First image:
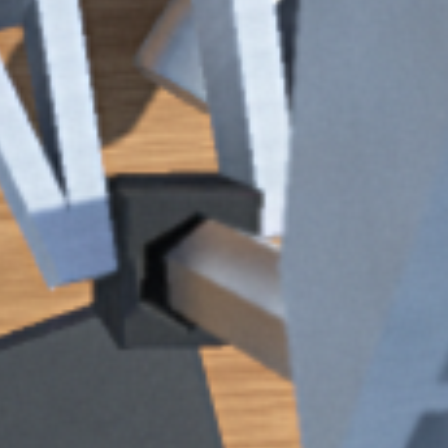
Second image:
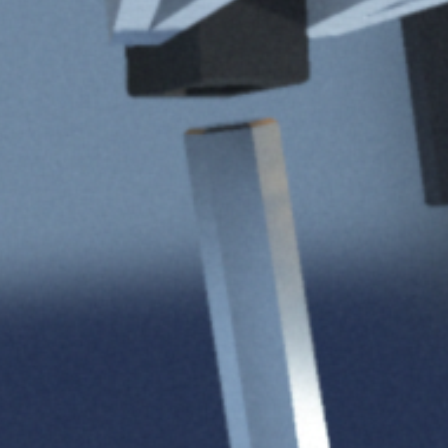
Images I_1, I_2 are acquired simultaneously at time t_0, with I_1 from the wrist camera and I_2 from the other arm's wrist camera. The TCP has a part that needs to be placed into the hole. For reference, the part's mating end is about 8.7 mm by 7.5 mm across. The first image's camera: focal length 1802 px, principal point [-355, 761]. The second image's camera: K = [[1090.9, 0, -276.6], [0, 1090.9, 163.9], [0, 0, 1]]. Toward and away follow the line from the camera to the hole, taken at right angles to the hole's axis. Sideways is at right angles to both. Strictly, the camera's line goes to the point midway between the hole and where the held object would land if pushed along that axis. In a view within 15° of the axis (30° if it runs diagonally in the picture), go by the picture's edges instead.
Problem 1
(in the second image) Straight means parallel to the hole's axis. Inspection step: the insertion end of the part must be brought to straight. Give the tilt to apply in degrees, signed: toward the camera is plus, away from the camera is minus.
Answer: -8°
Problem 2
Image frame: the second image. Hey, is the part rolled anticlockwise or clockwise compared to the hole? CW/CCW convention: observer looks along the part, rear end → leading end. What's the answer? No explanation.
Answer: Anticlockwise
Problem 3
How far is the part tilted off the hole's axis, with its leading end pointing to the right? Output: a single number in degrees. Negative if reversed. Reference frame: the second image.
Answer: -6
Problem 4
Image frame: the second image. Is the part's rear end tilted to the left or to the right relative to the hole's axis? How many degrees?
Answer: Right, 6°
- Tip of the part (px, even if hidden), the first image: [211, 270]
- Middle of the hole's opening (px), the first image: [191, 272]
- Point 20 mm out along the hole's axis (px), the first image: [227, 302]
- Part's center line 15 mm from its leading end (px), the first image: [270, 302]
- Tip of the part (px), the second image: [229, 123]
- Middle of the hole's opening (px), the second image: [214, 91]
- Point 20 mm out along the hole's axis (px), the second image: [222, 293]
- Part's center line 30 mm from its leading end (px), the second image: [274, 420]
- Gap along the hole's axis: 3.3 mm
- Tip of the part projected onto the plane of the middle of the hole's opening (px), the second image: [227, 90]
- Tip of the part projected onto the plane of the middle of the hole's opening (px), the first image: [205, 266]
